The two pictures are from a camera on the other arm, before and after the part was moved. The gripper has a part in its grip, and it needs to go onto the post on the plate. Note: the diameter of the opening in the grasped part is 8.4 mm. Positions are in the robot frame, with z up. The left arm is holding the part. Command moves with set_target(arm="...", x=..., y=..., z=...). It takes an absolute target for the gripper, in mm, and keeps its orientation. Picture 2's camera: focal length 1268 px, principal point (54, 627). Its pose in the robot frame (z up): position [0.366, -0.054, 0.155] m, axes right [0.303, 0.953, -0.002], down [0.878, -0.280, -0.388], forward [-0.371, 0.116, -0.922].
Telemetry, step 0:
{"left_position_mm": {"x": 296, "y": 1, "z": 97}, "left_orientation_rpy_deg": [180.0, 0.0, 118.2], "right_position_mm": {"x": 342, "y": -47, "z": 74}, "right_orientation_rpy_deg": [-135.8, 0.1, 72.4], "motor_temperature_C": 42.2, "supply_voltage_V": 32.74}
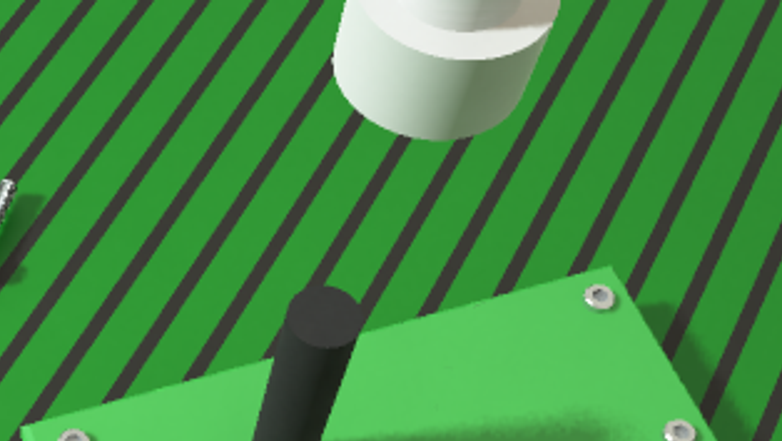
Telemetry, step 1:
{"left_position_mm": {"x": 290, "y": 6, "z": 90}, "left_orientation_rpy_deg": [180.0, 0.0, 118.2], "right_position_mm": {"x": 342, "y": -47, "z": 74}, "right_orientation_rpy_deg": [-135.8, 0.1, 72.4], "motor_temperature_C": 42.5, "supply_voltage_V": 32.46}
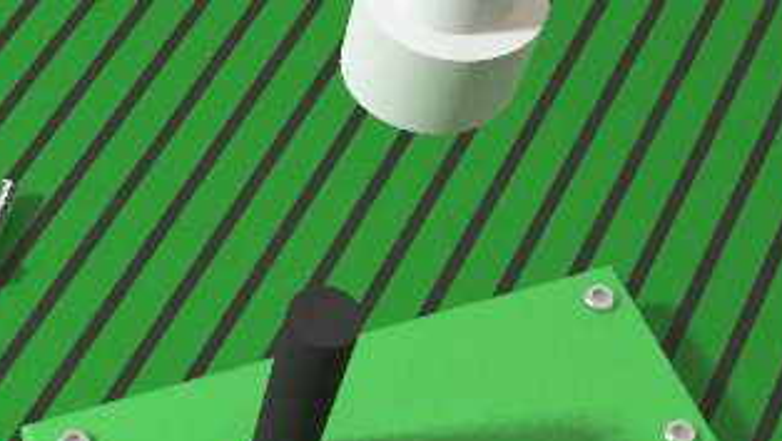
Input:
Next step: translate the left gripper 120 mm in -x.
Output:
set_target(arm="left", x=170, y=6, z=90)

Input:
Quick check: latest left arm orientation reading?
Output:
[180.0, 0.0, 118.2]

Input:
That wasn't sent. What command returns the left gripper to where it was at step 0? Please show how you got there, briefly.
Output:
Now at {"x": 290, "y": 6, "z": 90}
Move by {"x": 6, "y": -5, "z": 7}
x: 290 + 6 = 296
y: 6 - 5 = 1
z: 90 + 7 = 97
So: set_target(arm="left", x=296, y=1, z=97)
